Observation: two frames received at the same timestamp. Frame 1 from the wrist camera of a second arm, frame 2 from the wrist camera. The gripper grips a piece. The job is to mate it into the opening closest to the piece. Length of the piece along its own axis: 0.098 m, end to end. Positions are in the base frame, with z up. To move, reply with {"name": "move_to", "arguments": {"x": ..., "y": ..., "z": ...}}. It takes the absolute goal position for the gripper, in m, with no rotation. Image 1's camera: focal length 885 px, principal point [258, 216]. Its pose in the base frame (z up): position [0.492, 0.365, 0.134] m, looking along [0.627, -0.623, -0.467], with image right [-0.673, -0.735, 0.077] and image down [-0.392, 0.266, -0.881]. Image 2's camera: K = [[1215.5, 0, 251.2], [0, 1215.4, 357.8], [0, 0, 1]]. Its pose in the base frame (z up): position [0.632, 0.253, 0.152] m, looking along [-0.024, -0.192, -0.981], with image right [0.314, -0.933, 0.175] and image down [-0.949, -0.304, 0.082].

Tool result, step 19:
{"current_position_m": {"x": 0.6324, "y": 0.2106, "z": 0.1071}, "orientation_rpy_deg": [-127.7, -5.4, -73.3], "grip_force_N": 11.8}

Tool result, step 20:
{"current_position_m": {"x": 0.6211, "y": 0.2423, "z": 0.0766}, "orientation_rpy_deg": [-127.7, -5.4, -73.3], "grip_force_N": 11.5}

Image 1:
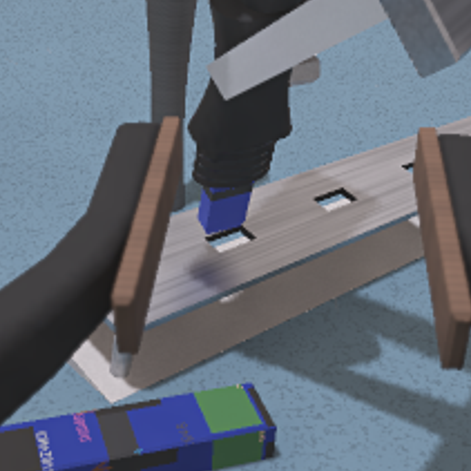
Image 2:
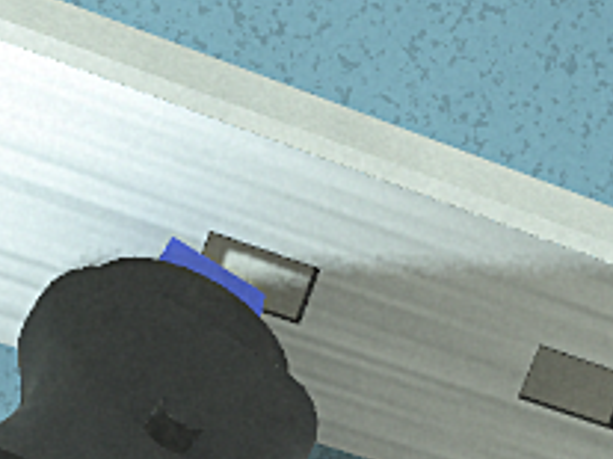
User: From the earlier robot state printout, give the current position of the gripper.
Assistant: {"x": 0.6211, "y": 0.2423, "z": 0.0766}
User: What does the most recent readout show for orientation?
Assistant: [-127.7, -5.4, -73.3]
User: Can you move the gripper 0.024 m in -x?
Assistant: {"name": "move_to", "arguments": {"x": 0.5971, "y": 0.2423, "z": 0.0766}}
